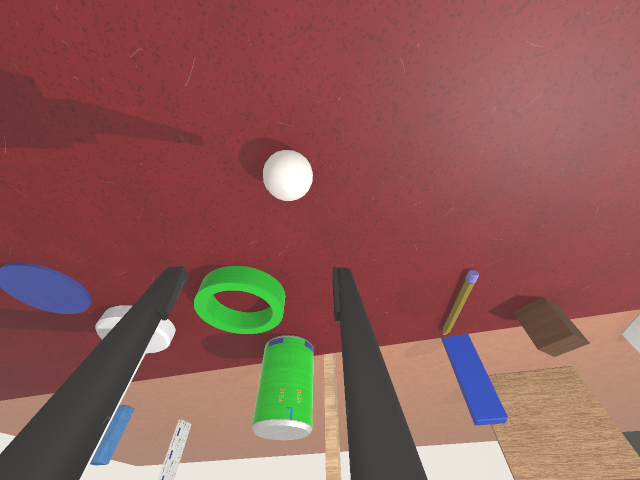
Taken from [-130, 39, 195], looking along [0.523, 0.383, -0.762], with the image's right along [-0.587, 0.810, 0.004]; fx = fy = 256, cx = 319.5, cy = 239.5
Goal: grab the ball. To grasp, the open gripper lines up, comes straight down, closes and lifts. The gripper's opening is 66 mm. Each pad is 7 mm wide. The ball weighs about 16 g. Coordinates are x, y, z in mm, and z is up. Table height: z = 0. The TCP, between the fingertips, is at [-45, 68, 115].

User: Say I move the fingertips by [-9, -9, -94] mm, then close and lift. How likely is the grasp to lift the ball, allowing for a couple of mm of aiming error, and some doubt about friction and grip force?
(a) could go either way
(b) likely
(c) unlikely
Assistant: a

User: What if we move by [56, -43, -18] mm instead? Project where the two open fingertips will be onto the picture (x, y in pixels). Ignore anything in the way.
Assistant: [90, 272] and [209, 272]

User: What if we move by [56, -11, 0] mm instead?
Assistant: [135, 319] and [255, 320]

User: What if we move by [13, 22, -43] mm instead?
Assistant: [241, 246] and [344, 246]

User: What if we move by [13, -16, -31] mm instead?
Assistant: [172, 230] and [293, 231]
